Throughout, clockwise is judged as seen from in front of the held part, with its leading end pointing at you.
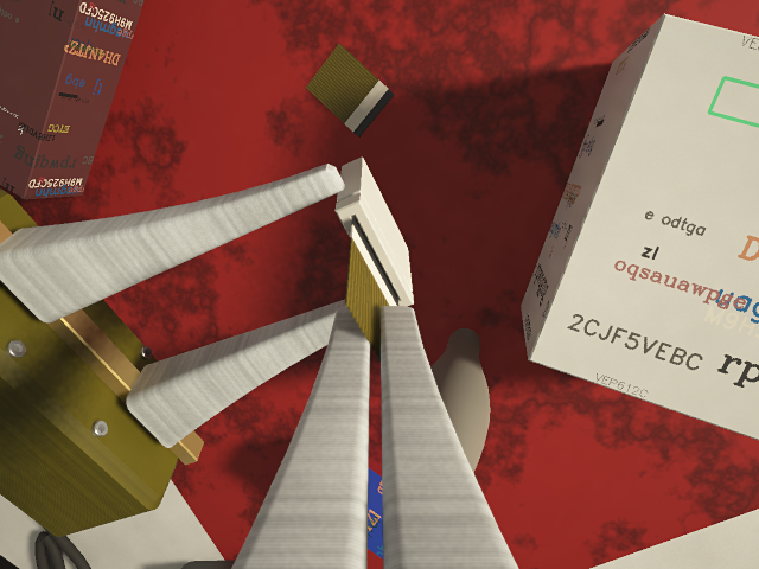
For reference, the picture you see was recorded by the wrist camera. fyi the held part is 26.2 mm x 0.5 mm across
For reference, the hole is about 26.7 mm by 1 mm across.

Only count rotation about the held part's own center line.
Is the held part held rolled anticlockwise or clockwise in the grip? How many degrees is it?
clockwise, 25°
